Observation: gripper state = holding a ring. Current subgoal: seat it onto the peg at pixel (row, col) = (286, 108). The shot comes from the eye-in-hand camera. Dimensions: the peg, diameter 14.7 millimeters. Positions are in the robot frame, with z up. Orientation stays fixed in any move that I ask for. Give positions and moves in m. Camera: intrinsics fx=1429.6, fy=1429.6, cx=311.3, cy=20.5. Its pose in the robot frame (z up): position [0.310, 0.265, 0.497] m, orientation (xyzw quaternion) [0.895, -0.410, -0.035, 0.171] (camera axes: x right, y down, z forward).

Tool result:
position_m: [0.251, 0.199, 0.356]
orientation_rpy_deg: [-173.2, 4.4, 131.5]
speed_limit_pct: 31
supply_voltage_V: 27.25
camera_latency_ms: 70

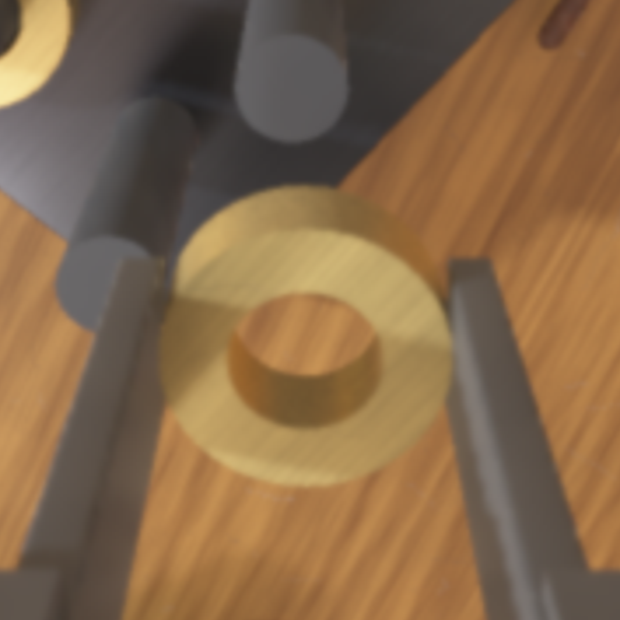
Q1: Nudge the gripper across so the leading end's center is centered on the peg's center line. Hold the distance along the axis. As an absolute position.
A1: [0.225, 0.212, 0.355]
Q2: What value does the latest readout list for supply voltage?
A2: 27.25 V
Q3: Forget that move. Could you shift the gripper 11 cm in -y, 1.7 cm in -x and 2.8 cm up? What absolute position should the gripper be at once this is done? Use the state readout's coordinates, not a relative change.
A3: [0.234, 0.089, 0.384]
